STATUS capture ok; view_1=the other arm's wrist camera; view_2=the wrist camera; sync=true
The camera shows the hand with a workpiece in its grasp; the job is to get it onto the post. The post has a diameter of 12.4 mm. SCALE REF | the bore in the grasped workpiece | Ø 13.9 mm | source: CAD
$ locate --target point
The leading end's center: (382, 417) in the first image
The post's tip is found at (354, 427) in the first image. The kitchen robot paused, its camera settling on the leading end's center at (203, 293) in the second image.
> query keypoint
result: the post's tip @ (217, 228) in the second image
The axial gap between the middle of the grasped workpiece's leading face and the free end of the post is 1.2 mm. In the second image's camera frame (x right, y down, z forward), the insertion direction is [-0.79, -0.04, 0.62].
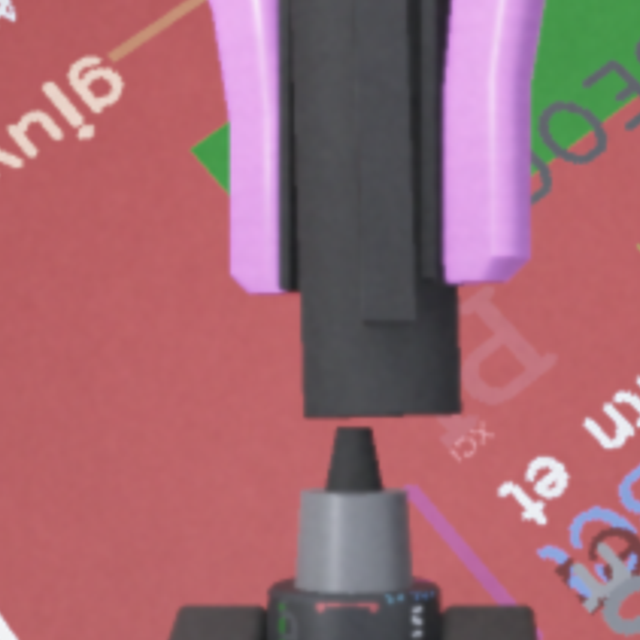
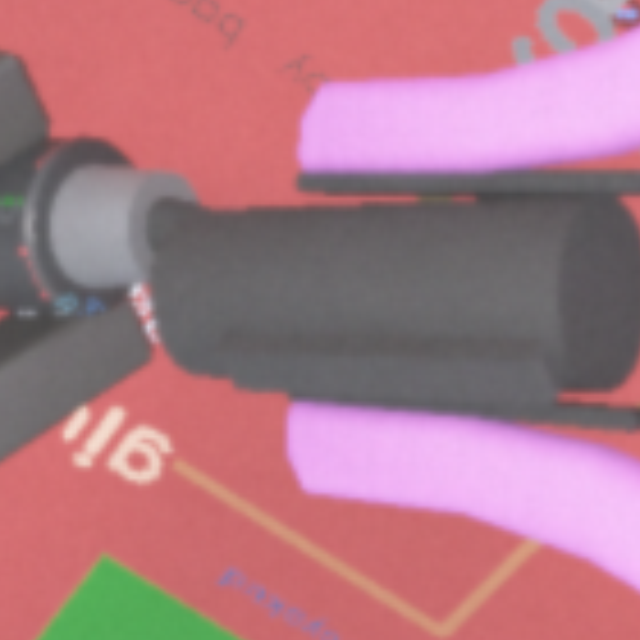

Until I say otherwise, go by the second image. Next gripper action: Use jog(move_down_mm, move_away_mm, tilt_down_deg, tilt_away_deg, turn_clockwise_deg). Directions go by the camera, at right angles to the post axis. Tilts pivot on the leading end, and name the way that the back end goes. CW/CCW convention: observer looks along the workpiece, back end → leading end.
jog(-6.1, 3.1, 2, 0, 0)
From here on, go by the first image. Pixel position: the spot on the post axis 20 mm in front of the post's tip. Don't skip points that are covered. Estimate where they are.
(353, 233)
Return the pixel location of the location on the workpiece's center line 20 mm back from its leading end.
(376, 214)
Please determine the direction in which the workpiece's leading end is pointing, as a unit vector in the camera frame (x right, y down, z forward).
[0.03, 1.00, 0.00]
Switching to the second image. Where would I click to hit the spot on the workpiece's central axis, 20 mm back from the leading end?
(380, 293)
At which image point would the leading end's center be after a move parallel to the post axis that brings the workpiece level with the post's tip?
(194, 292)
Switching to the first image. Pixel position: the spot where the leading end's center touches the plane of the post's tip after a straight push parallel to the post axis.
(382, 429)
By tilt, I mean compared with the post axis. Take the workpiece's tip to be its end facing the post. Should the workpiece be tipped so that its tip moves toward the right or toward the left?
Its tip should move toward the left.
